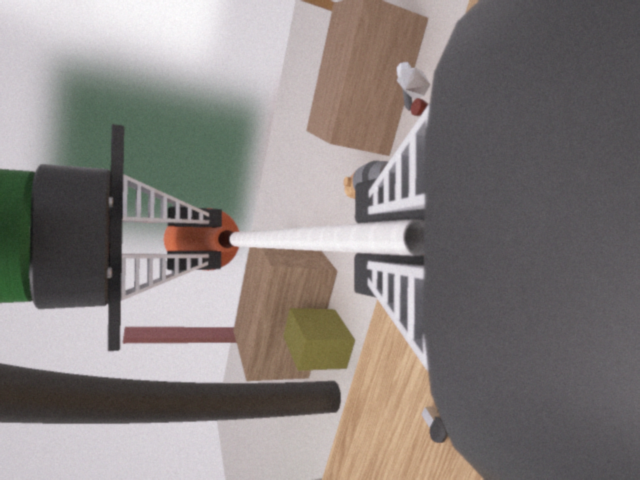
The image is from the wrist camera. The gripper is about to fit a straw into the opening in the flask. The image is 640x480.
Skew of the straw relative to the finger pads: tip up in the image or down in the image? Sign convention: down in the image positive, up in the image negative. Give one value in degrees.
0

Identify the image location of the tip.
(237, 239)

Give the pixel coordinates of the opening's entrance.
(227, 239)

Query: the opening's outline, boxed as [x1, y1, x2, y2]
[218, 230, 236, 248]

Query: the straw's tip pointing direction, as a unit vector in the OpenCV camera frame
[-0.45, 0.00, 0.89]

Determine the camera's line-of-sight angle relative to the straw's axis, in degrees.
14°

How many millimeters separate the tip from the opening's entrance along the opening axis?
Unclear from nearly end-on: roughly 0 to 17 mm. A look from the side would settle it.

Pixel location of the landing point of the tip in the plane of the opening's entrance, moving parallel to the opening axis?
(236, 239)
